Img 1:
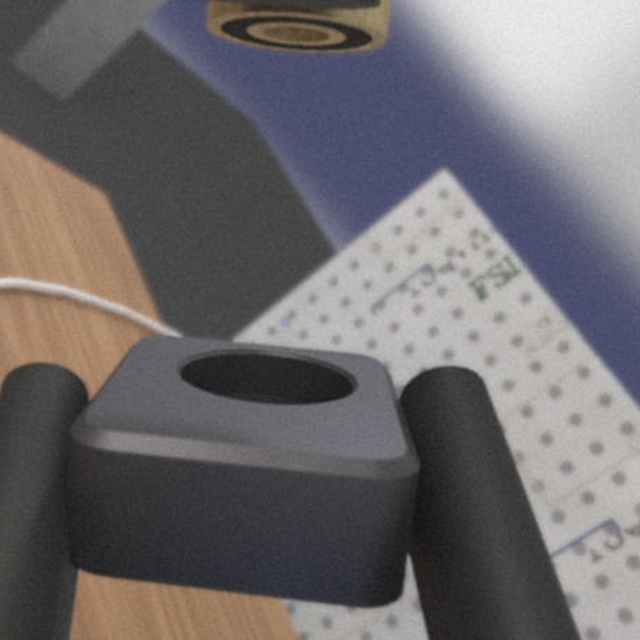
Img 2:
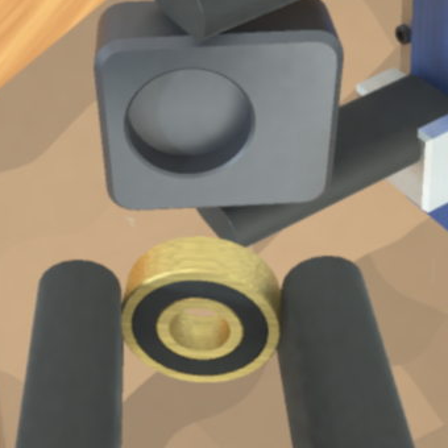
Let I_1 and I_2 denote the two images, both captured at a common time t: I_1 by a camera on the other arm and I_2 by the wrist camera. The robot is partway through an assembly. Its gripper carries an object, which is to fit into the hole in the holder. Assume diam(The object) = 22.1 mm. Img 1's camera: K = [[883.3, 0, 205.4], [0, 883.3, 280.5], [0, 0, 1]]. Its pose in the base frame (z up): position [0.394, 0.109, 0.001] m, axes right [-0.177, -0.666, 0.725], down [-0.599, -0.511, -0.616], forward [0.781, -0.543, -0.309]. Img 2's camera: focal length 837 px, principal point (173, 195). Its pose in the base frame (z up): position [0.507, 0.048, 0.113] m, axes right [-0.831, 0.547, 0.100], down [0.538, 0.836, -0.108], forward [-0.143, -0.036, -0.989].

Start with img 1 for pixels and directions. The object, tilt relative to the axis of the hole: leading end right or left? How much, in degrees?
1° left
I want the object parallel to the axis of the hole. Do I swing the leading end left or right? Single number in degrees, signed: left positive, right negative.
-1
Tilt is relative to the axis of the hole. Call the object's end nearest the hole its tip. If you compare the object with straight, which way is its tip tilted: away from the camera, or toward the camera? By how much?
Toward the camera, 7 degrees
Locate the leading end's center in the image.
(295, 34)
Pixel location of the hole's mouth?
(266, 374)
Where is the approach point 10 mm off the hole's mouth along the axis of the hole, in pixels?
(272, 300)
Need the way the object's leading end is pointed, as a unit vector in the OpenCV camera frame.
[-0.10, 0.99, 0.07]
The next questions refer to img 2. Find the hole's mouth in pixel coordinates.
(189, 125)
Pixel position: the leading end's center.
(202, 295)
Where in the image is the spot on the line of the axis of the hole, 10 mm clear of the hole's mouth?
(192, 157)
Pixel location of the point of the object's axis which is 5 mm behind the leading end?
(200, 321)
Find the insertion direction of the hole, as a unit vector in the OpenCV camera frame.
[-0.03, -0.62, 0.79]
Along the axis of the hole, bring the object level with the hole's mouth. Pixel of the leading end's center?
(189, 125)
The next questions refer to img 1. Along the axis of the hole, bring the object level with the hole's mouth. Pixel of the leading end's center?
(266, 374)
